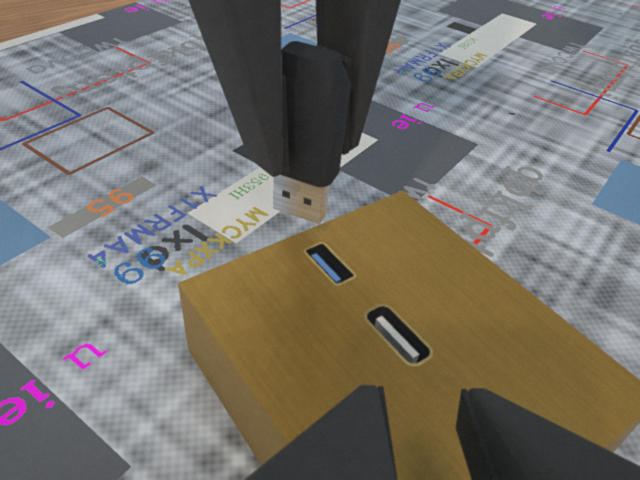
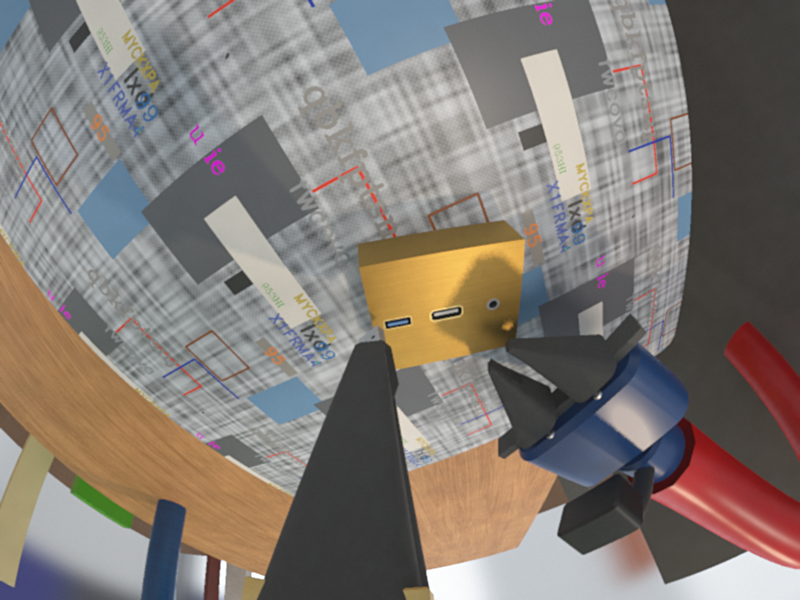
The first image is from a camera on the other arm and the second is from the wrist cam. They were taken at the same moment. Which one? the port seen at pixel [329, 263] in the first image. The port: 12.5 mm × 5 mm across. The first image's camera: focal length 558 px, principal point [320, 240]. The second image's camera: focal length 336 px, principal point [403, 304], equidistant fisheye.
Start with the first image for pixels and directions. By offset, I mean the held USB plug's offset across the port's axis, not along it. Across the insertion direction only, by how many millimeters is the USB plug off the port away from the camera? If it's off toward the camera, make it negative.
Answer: +11 mm
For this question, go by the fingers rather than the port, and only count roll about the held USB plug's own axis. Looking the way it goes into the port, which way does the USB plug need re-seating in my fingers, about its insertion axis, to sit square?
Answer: Clockwise
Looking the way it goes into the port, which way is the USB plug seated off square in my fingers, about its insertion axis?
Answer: Counterclockwise
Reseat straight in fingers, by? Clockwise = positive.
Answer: +31°
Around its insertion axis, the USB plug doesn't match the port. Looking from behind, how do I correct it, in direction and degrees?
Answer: Clockwise by 31°
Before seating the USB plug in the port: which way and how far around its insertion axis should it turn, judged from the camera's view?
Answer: clockwise 31°
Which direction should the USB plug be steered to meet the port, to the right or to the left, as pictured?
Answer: It should be steered to the right.
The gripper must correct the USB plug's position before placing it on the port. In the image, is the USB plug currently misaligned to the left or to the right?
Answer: To the left
